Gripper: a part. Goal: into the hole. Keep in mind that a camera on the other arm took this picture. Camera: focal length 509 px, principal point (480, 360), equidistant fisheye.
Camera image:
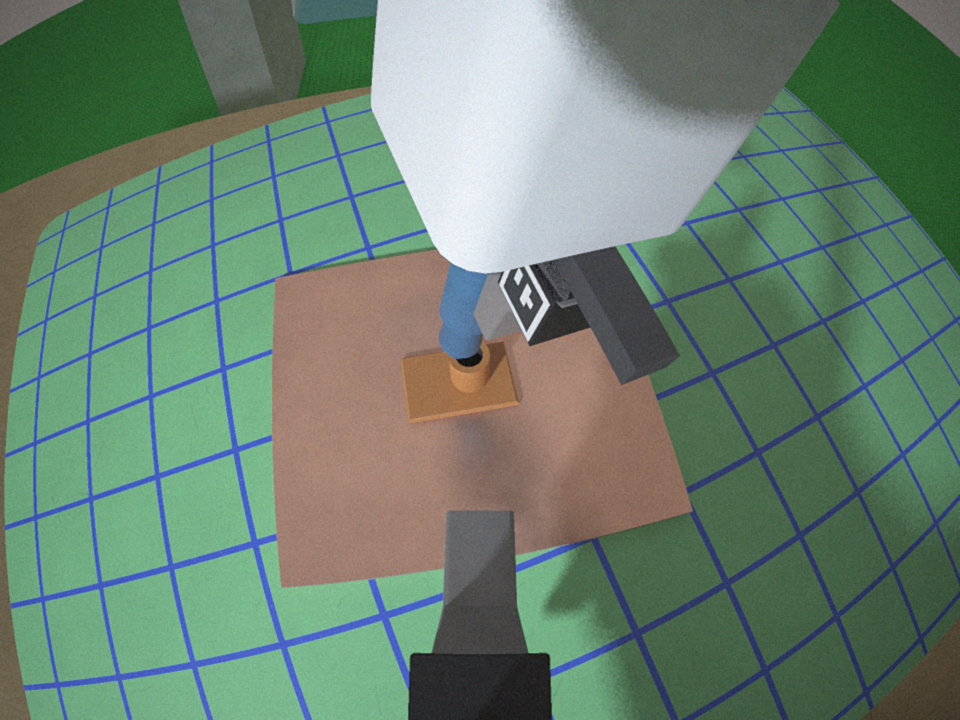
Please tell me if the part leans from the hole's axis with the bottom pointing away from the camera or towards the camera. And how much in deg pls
away, 3°
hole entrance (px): (469, 354)
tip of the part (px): (457, 347)
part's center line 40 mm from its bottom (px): (477, 287)
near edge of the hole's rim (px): (469, 367)
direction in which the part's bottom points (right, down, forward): [-0.19, 0.43, 0.88]
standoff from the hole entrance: 5.2 mm
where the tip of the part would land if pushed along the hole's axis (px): (457, 354)
